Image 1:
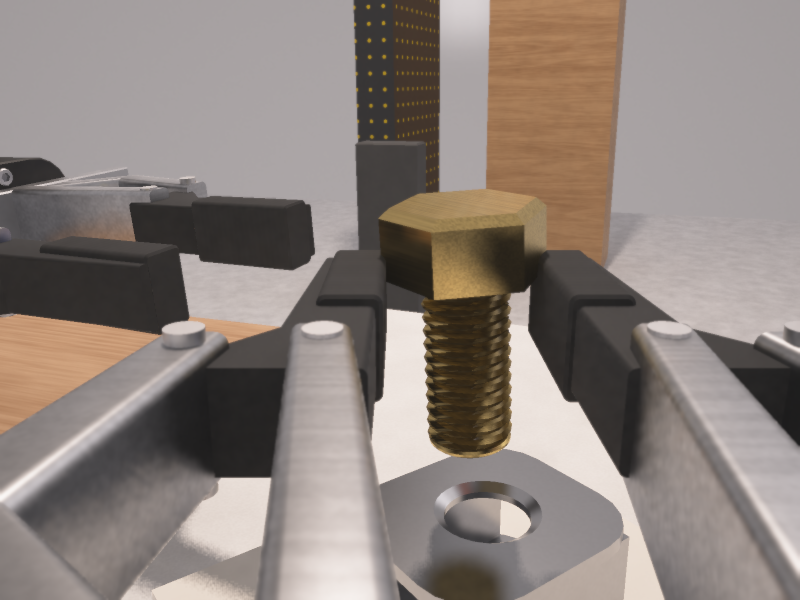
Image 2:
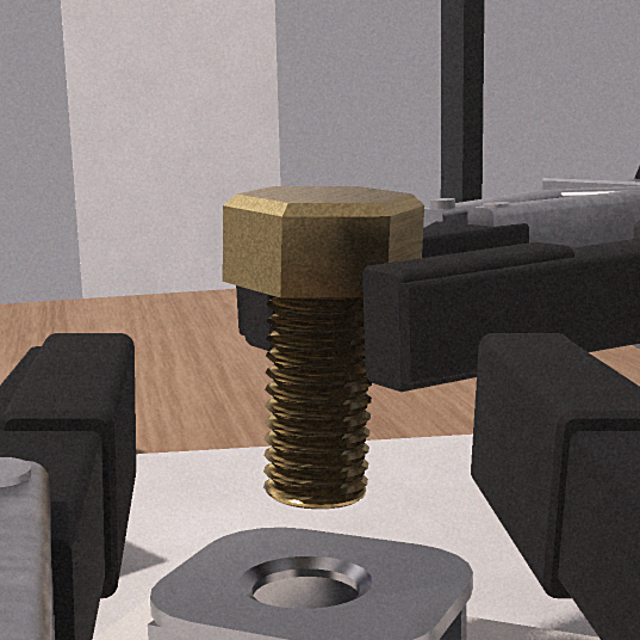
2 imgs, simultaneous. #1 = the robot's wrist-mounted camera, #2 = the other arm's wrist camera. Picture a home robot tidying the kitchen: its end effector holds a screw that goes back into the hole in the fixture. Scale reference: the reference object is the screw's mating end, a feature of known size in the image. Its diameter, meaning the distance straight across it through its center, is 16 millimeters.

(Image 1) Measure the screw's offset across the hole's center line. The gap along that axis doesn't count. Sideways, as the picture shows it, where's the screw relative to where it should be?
Too far left
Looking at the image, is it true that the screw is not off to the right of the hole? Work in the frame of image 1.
Yes
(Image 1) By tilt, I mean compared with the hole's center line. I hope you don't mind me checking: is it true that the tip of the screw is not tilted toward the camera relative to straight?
Yes
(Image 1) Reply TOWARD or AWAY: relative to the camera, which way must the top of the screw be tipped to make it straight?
AWAY
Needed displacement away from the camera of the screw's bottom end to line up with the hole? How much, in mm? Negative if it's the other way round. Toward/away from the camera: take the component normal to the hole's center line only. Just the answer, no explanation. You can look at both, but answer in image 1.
0.4
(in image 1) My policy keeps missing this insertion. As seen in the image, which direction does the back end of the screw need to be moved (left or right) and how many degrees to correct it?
Right, 2 degrees
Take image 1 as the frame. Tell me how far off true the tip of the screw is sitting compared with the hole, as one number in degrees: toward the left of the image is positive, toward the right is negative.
-2°
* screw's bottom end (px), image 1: (469, 437)
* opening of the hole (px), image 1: (487, 509)
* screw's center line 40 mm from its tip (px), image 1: (463, 231)
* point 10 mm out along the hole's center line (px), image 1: (488, 464)
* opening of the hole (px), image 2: (305, 581)
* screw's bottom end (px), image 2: (315, 492)
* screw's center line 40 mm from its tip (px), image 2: (323, 228)
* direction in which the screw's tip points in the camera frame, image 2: [0.00, 0.96, 0.29]
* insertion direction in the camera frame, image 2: [0.05, 0.96, 0.26]
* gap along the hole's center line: 15.8 mm
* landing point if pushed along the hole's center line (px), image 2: (317, 588)
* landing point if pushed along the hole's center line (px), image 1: (468, 510)
